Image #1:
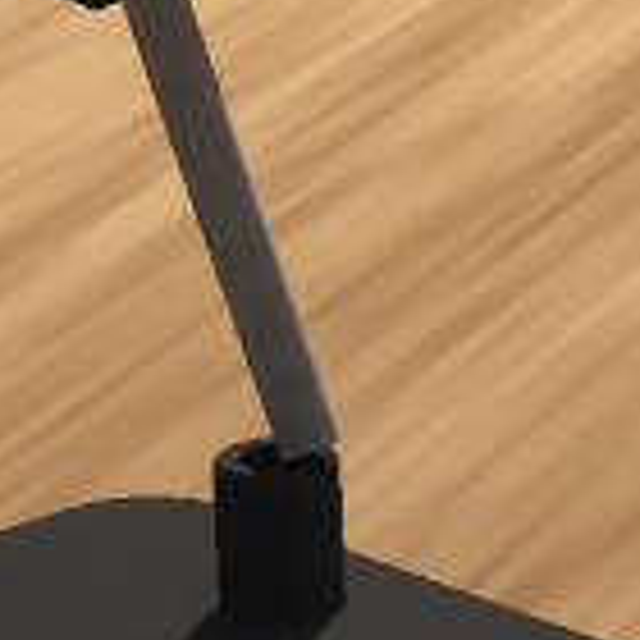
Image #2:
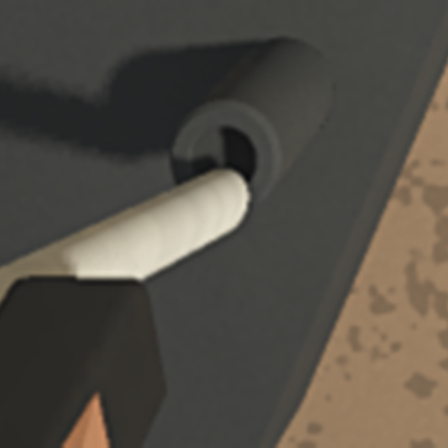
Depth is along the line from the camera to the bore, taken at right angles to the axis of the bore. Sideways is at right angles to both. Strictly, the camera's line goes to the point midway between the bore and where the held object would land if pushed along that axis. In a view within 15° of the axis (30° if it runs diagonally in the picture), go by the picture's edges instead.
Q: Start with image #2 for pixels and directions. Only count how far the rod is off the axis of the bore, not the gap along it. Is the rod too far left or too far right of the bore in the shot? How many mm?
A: Right, 1.8 mm

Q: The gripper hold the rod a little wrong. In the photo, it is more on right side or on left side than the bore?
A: Right side

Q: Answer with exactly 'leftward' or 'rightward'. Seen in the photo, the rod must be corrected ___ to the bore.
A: leftward

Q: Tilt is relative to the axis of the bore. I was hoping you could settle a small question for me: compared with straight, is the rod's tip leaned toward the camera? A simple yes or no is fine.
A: No

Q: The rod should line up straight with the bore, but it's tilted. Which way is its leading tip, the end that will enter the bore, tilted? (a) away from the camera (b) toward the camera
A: a

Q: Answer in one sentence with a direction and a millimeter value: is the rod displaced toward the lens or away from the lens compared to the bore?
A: It is displaced 1.9 mm away from the lens.

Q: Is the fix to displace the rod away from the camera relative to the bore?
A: No

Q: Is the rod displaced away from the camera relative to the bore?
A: Yes
